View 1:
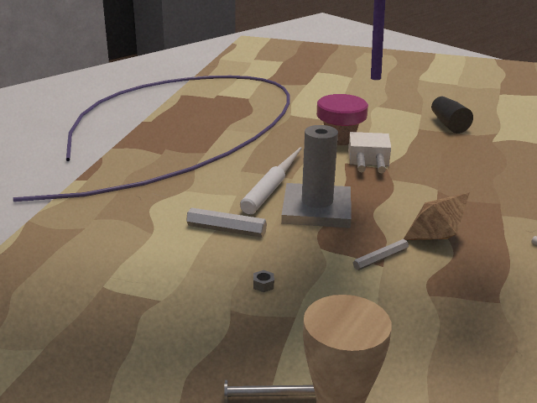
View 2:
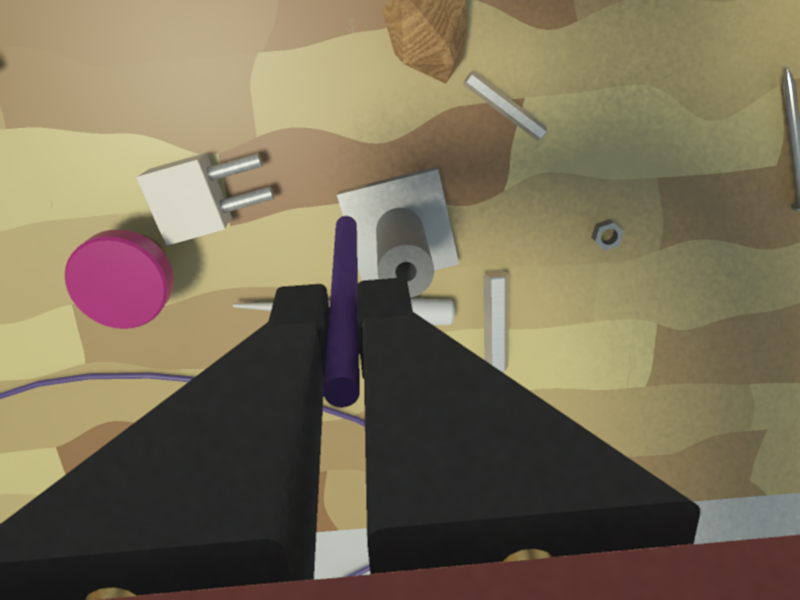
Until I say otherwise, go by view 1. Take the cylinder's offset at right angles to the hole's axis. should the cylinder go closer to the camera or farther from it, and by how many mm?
closer to the camera, 11.5 mm
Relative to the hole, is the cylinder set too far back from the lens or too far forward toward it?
Too far back from the lens, 11.5 mm.
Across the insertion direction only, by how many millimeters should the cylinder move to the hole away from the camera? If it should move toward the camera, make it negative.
-11.5 mm
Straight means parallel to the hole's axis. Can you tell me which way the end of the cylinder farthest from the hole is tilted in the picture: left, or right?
Left
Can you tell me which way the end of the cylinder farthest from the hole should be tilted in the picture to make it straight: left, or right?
Right
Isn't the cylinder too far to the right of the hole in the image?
Yes
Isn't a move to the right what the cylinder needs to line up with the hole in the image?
No
